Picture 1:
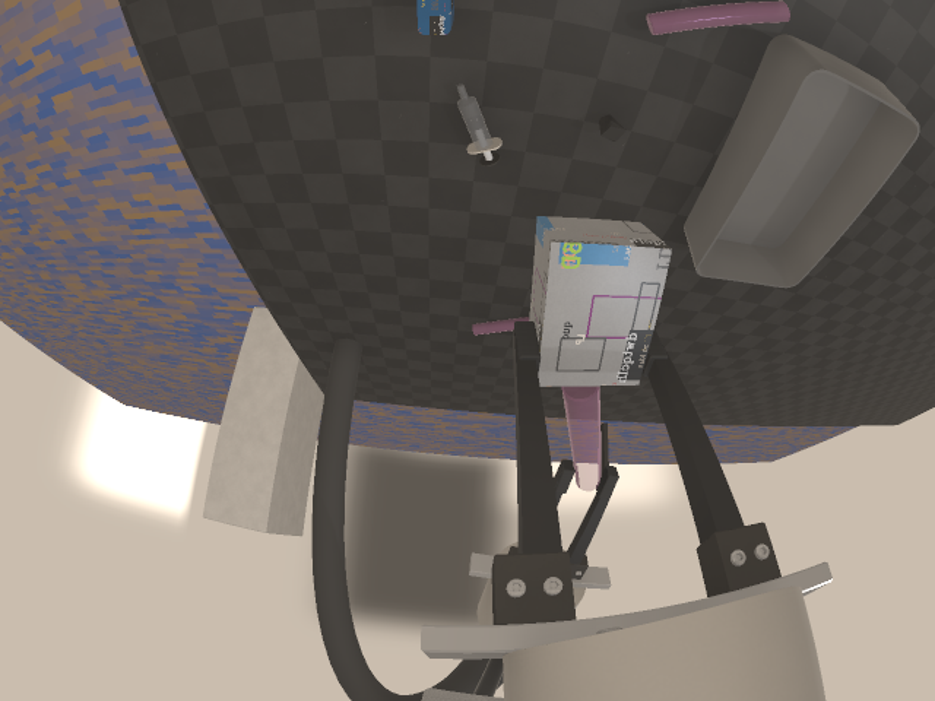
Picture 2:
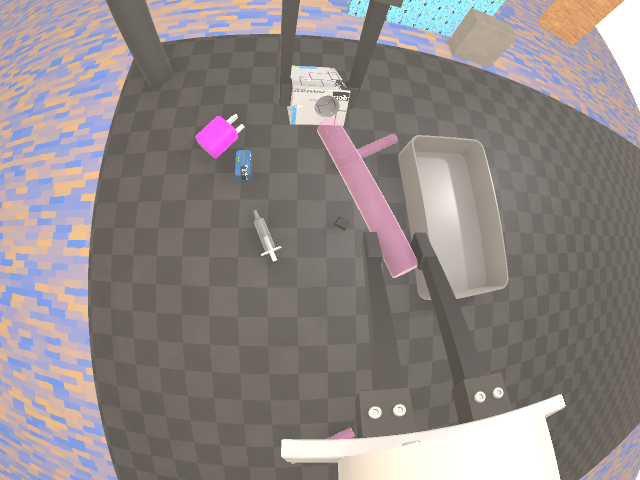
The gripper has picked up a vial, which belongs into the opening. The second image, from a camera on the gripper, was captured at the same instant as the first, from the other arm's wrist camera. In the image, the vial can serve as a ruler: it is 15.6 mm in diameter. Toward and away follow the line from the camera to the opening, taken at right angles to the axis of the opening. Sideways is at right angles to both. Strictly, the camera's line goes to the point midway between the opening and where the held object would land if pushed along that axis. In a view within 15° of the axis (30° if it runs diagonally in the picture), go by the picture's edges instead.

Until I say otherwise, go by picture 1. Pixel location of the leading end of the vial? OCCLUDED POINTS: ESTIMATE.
[580, 384]
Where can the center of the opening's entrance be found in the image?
[593, 366]
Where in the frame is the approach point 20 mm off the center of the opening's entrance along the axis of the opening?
[584, 406]
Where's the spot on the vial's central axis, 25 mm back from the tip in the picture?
[583, 415]
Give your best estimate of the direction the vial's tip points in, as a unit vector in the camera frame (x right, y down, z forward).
[-0.27, -0.63, -0.73]
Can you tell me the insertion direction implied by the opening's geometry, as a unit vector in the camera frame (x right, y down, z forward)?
[0.00, -0.83, -0.56]
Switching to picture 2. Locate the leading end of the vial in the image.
[327, 125]
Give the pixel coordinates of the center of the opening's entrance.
[327, 106]
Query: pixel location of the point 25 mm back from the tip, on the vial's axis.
[344, 153]
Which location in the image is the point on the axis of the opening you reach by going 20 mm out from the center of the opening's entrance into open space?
[333, 120]
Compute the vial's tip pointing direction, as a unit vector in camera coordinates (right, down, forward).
[-0.38, -0.87, 0.31]
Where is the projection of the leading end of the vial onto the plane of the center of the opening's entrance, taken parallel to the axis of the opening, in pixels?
[323, 115]
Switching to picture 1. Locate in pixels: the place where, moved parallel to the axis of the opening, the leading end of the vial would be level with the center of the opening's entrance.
[585, 355]
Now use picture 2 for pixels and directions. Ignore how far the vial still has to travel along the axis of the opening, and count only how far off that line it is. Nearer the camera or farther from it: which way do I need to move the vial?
Nearer the camera.
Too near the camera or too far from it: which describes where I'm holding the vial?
Too far from it.
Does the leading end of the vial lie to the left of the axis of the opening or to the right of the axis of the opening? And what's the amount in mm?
4.4 mm left
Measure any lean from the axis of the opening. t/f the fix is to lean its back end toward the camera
true
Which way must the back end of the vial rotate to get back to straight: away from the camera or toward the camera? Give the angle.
Toward the camera, 21°
